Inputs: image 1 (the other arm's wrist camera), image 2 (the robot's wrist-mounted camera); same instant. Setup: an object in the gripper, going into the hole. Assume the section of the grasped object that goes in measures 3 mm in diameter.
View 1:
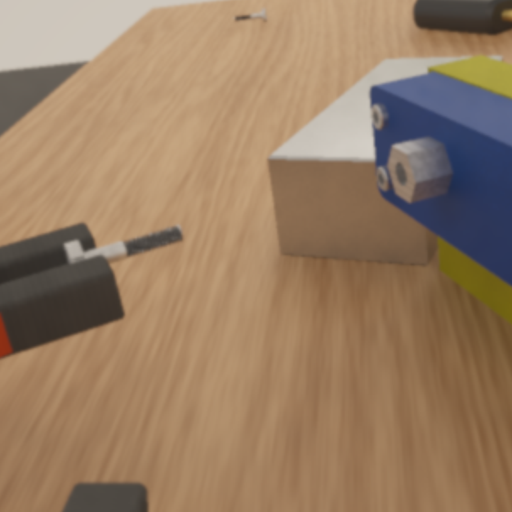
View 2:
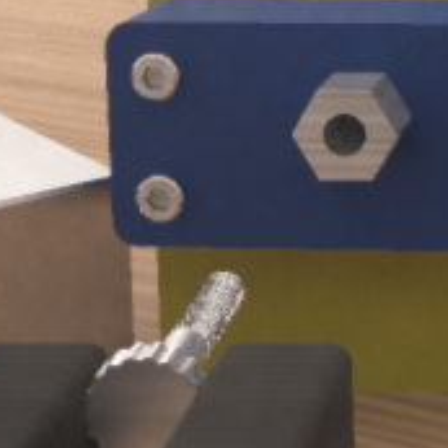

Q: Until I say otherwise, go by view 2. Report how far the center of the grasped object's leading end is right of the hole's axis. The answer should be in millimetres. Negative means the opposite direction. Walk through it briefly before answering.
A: Tip at (225, 290), hole at (344, 135)
Gap along the axis ≈ 39.7 mm
Pushed straight in, it lands at (353, 136)
Its miss has a component of 8.7 px right
Scale that way ≈ 10.2 px/mm
Offset = 8.7 / 10.2 = 0.9 mm
Answer: +0.9
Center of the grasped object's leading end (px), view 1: (180, 232)
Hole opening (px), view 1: (401, 174)
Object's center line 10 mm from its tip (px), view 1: (120, 251)
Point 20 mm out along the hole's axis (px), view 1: (293, 201)
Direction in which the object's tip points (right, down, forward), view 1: [0.92, -0.28, 0.27]
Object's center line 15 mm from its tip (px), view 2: (158, 390)
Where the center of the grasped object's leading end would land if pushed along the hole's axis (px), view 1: (403, 176)

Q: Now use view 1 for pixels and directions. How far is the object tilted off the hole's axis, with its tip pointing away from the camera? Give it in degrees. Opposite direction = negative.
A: +1
